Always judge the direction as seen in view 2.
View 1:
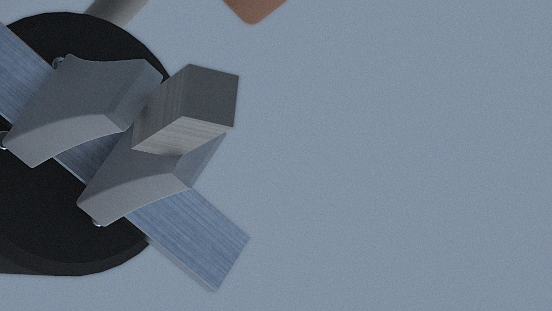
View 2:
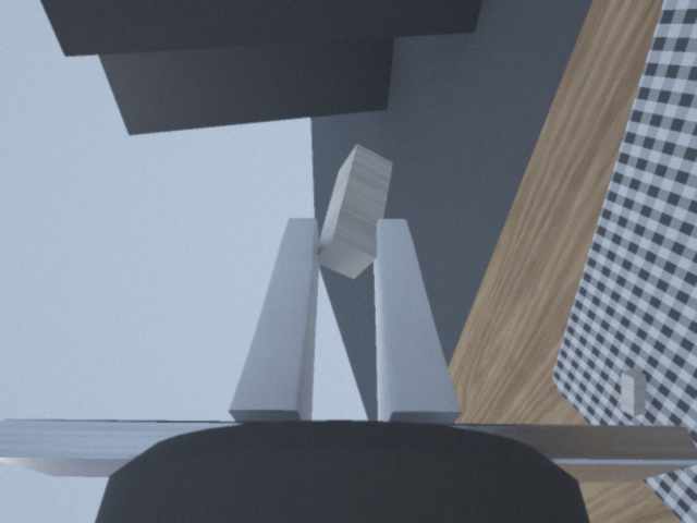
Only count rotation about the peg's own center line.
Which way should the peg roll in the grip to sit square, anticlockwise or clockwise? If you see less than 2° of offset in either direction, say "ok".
anticlockwise

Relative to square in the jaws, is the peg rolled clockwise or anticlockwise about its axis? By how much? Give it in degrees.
26° clockwise

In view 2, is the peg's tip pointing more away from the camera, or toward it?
away
